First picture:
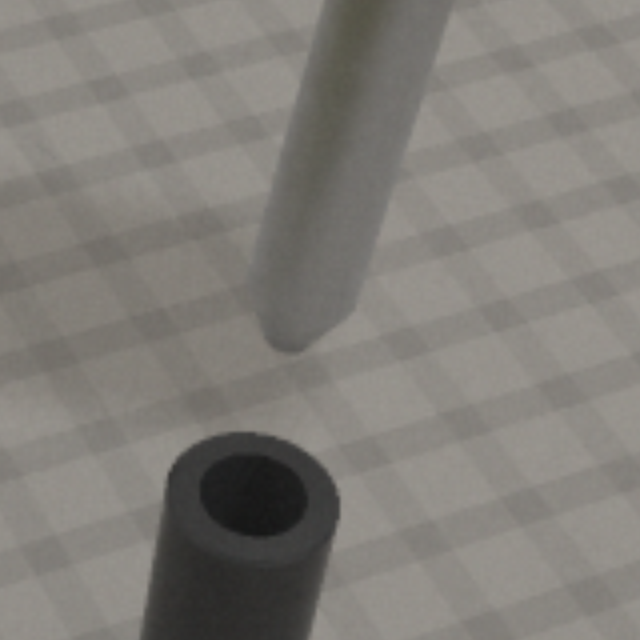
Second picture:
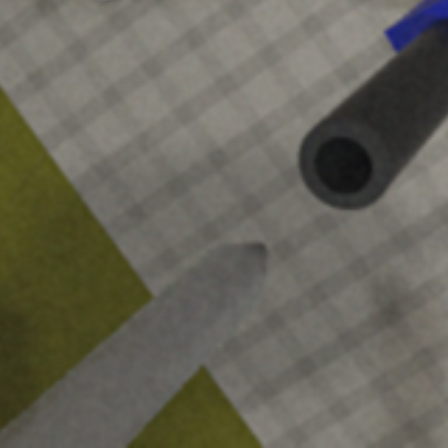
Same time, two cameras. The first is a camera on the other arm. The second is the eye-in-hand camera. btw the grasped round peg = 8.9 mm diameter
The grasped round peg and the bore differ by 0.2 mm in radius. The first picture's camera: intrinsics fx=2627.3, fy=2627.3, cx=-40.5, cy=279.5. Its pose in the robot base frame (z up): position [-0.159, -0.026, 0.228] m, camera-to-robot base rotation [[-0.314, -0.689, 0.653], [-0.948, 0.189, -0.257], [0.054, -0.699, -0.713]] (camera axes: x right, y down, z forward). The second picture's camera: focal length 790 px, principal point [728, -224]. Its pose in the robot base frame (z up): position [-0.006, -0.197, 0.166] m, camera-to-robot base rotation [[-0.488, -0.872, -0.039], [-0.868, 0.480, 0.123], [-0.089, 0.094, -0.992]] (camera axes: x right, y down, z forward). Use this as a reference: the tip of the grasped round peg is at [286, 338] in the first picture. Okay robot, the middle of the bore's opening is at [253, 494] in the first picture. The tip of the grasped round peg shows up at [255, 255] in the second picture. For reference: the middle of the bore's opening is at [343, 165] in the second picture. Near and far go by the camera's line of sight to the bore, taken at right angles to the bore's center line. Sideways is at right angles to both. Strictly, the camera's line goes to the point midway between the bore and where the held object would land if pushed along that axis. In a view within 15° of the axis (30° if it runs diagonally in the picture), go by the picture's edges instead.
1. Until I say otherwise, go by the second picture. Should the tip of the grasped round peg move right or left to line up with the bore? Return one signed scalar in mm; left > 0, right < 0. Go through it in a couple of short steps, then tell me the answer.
Tip at [255, 255], bore at [343, 165]
Gap along the axis ≈ 19.4 mm
Pushed straight in, it lands at [343, 166]
Its miss has a component of 0.4 px right
Scale that way ≈ 6.6 px/mm
Offset = 0.4 / 6.6 = 0.1 mm
Answer: 0.1
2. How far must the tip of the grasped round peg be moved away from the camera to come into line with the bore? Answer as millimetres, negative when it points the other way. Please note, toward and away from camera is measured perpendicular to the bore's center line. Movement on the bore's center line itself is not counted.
0.0
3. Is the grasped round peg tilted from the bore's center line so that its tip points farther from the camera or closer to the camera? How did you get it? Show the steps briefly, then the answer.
If it were straight, the grasped round peg would be seen about 48° from end-on
It's seen about 41° from end-on
Its rear end leans 48 - 41 = 7° closer to the camera, so its tip points farther from the camera
Answer: farther
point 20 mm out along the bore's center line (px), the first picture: [287, 333]
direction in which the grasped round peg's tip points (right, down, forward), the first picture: [-0.14, 0.75, 0.64]
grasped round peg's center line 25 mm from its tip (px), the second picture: [94, 411]
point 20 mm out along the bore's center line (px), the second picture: [252, 258]
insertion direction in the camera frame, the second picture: [0.09, -0.09, 0.99]
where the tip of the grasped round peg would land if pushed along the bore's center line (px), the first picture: [253, 495]
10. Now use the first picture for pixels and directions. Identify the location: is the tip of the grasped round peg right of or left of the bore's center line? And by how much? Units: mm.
0.0 mm
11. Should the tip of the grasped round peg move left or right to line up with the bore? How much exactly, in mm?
0.0 mm
